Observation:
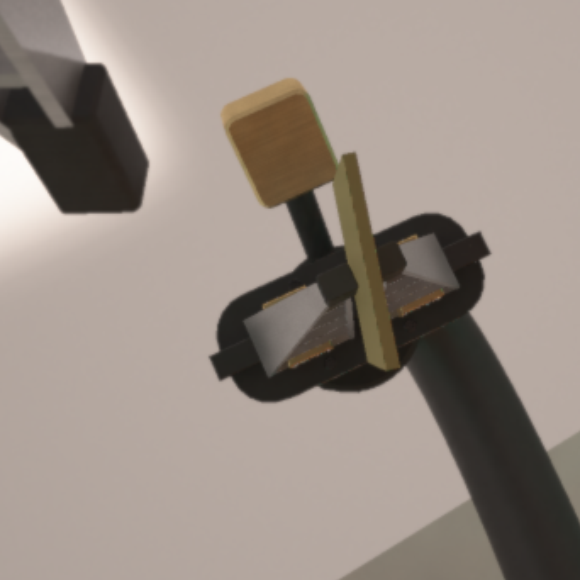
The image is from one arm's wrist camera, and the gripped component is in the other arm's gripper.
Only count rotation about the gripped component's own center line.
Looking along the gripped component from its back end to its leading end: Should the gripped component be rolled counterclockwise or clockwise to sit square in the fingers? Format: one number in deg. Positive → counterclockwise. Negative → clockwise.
-13
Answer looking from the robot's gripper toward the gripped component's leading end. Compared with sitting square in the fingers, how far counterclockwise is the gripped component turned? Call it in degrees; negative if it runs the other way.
13
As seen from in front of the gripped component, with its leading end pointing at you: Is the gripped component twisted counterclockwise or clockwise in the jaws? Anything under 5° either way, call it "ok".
Clockwise
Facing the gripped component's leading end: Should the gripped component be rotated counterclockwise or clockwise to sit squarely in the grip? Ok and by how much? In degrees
Counterclockwise, 13°
